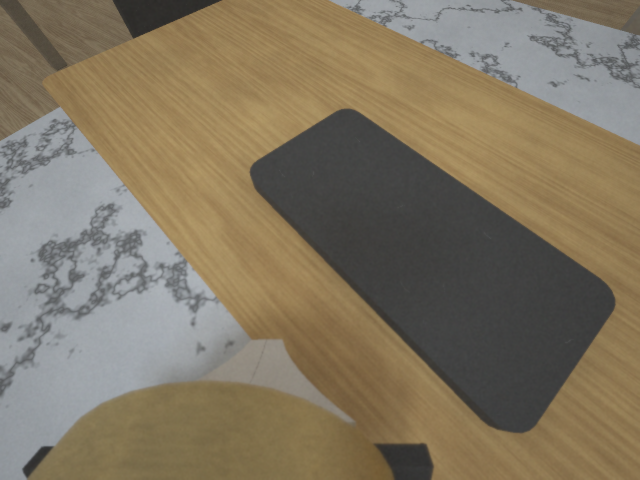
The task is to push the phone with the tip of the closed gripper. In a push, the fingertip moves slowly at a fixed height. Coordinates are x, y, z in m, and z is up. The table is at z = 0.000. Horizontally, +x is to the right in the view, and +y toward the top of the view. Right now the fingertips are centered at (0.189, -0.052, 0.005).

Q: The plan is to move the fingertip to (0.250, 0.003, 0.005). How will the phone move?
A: It slides along with almost no turn.

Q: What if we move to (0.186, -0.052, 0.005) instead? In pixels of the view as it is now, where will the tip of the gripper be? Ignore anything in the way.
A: (258, 347)

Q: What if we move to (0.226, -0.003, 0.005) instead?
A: (353, 239)
